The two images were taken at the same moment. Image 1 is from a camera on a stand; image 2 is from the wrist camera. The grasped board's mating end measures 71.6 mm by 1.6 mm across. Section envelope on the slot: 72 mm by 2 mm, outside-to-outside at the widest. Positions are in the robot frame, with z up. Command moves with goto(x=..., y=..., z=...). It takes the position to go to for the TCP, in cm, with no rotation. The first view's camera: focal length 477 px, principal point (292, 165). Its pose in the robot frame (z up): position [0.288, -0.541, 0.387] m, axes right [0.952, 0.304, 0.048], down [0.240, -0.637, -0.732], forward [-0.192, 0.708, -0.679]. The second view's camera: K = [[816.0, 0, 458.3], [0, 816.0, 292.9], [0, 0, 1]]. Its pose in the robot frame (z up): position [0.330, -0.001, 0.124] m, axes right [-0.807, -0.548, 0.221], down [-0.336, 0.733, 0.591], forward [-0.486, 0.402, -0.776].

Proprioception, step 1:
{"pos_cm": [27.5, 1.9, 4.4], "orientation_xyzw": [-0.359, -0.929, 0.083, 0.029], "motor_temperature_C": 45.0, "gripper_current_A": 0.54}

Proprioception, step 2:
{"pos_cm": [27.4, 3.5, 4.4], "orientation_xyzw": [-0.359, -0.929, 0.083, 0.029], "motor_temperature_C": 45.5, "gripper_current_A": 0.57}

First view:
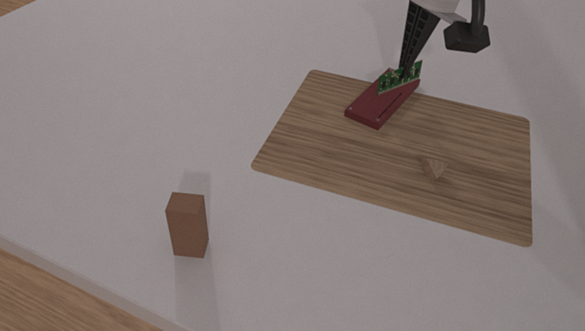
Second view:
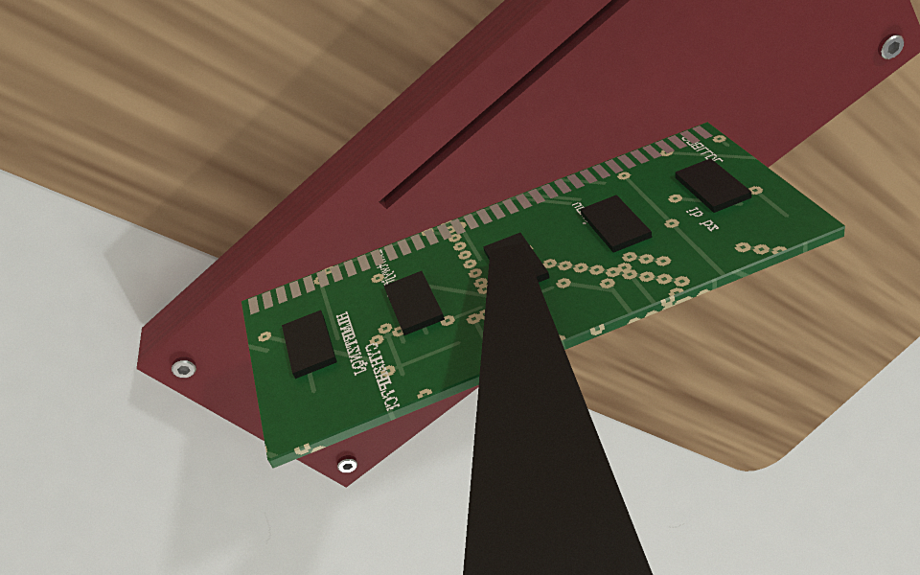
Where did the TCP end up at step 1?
[27.5, 1.9, 4.4]
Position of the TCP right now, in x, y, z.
[27.4, 3.5, 4.4]
